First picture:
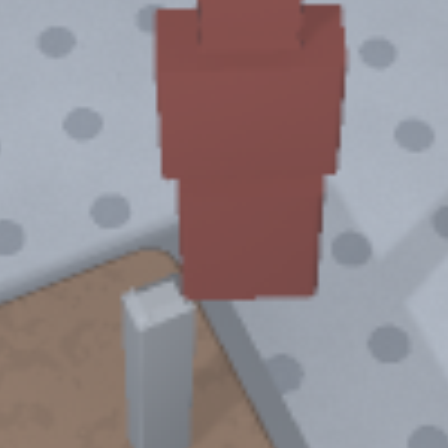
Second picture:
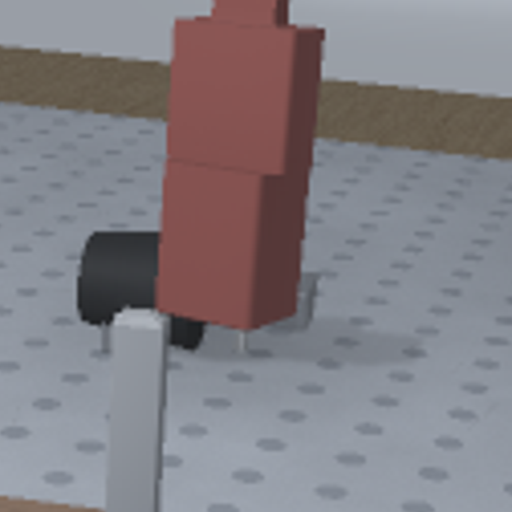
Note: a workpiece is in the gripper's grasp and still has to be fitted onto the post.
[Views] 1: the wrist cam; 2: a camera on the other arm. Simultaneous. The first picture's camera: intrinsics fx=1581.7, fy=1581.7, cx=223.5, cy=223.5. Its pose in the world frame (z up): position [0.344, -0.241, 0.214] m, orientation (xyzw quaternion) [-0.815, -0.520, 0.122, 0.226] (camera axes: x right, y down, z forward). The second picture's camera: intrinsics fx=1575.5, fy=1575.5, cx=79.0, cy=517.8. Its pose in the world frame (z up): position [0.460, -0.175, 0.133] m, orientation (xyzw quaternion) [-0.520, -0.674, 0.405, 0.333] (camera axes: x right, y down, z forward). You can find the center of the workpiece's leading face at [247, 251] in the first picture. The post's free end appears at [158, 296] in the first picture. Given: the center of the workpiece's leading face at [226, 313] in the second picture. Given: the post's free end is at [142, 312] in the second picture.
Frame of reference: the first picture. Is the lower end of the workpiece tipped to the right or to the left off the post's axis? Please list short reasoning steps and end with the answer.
Lower end at [247, 251]
30 mm back along its center line: [249, 69]
If it were straight, that would be at [263, 89]
The difference has a component of 15.1 px to the left
At about 11.23 px/mm, that's 15.1 / 11.23 = 1.3 mm
Its tail end leans asin(1.3 / 30) = 2° that way, so its lower end points to the right
So: right
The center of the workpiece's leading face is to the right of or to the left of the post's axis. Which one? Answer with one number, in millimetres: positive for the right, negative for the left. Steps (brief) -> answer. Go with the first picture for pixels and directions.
Lower end at [247, 251], post at [158, 296]
Gap along the axis ≈ 0.8 mm
Pushed straight on, it lands at [247, 255]
Its miss has a component of 86.2 px to the right
Scale that way ≈ 9.55 px/mm
Offset = 86.2 / 9.55 = 9.0 mm
So: 9.0
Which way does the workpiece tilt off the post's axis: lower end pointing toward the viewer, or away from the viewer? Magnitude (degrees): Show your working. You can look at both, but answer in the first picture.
Lower end at [247, 251]
30 mm back along its center line: [249, 69]
If it were straight, that would be at [263, 89]
The difference has a component of 20.4 px away from the viewer
At about 9.24 px/mm, that's 20.4 / 9.24 = 2.2 mm
Its tail end leans asin(2.2 / 30) = 4° that way, so its lower end points toward the viewer
So: 4° toward
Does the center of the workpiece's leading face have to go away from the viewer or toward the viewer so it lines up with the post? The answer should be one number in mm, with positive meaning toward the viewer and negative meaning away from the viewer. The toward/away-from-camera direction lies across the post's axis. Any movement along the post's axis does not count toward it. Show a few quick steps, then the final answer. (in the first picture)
The first picture: lower end at [247, 251], post at [158, 296]
The second picture: lower end at [226, 313], post at [142, 312]
Let g be the gap along the axis, d the offset away from the first picture's camera, and s the offset to the right in the first picture
s ≈ 9.0 mm
In the first picture it looks 4.6 mm out along the axis: 0.45 g + 0.89 d - 0.05 s = 4.6
In the second picture it looks 0.3 mm out along the axis: 0.94 g + 0.26 d - 0.2 s = 0.3
Solving: g = 0.8 mm, d = 5.3 mm
So: 5.3
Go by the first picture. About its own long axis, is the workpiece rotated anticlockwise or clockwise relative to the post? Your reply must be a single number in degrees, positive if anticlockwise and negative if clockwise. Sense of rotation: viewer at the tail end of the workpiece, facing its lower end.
-23
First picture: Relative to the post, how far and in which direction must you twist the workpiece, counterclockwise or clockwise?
Twist it 23° counterclockwise.
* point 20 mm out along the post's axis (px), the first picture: [158, 198]
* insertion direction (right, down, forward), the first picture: [-0.03, 0.50, 0.87]
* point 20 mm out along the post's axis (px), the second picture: [149, 152]
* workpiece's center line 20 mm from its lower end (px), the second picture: [238, 149]
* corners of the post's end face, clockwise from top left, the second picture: [122, 304], [168, 309], [162, 319], [115, 314]
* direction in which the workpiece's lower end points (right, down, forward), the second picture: [-0.04, 0.93, 0.37]
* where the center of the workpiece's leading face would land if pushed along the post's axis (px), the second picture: [225, 319]
